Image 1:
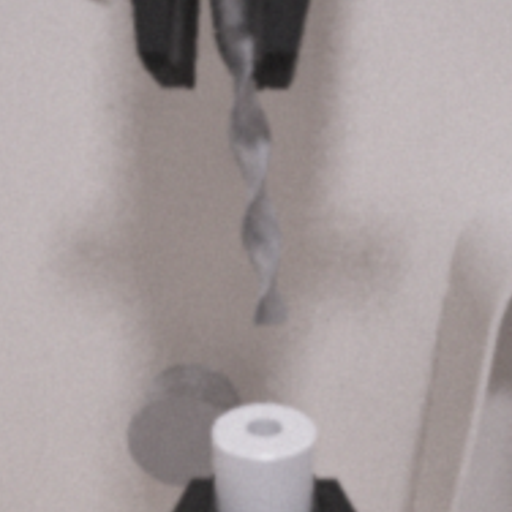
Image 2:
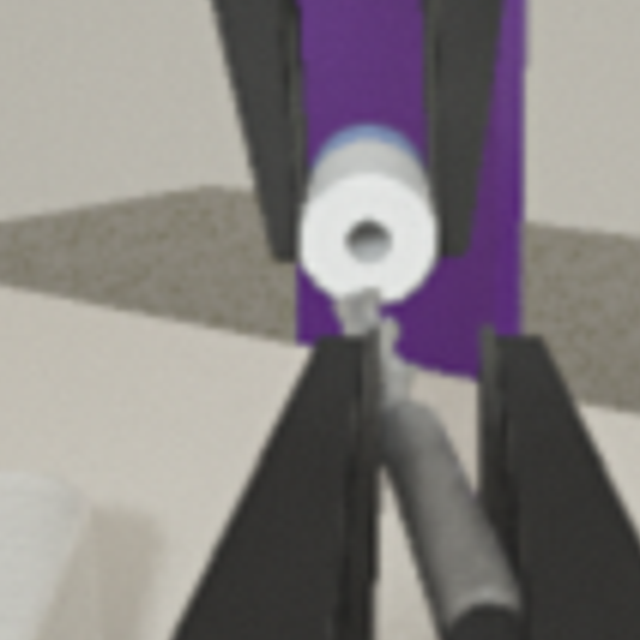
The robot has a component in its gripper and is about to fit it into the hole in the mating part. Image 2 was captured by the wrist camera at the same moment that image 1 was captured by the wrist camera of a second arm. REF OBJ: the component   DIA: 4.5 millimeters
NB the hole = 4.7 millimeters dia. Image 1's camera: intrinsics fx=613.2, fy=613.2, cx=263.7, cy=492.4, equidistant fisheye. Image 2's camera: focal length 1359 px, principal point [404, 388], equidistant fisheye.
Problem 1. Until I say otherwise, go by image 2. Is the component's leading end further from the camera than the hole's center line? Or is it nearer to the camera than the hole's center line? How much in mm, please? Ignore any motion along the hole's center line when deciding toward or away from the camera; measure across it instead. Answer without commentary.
Further, 1.2 mm
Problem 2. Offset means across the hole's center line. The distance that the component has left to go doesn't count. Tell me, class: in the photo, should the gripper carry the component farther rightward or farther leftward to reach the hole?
It should carry it farther rightward.
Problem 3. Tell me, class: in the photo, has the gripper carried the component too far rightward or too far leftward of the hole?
It has carried it too far leftward.
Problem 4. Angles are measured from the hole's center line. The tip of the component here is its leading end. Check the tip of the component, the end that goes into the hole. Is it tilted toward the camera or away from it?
Away from it
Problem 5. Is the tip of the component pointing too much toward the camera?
No
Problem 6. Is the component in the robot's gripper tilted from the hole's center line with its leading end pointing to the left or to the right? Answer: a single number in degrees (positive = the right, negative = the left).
-6
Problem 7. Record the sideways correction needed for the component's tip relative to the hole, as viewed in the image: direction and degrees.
Right, 6°
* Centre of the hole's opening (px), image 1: [264, 427]
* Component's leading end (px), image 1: [271, 321]
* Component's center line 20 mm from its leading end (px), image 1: [251, 152]
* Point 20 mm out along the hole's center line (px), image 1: [263, 274]
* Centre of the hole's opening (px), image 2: [368, 242]
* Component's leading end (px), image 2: [359, 300]
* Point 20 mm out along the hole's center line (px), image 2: [368, 310]
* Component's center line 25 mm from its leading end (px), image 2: [393, 390]
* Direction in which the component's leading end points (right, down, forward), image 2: [-0.13, -0.32, 0.94]
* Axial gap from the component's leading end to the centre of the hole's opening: 13.9 mm
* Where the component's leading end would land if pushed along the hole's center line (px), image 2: [360, 253]
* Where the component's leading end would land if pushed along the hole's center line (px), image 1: [270, 423]
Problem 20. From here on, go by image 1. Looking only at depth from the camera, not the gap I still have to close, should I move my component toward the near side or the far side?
Toward the near side.
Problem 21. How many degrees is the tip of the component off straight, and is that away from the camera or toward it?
4°, away from the camera
